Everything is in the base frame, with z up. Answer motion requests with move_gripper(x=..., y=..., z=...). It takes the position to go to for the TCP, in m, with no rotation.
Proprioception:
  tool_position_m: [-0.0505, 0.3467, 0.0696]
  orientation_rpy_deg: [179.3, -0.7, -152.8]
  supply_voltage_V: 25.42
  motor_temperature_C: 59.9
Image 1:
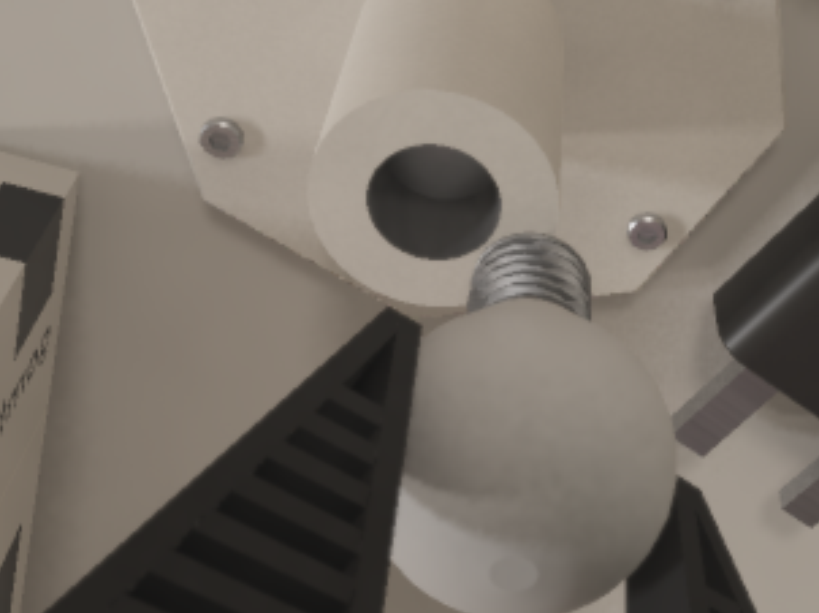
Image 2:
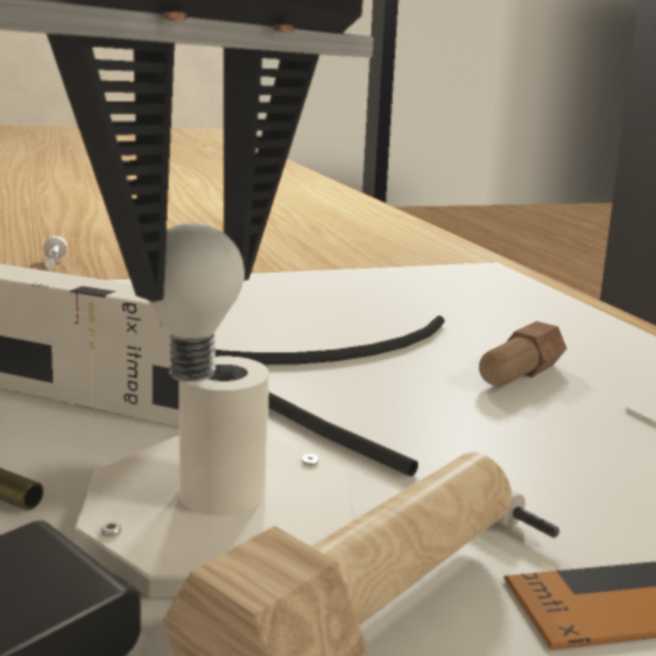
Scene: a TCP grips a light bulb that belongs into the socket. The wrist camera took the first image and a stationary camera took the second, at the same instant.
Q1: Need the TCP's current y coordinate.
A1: 0.3467

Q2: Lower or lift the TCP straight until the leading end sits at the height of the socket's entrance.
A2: move_gripper(x=-0.0505, y=0.3467, z=0.0667)

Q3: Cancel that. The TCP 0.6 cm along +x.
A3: move_gripper(x=-0.0445, y=0.3467, z=0.0696)
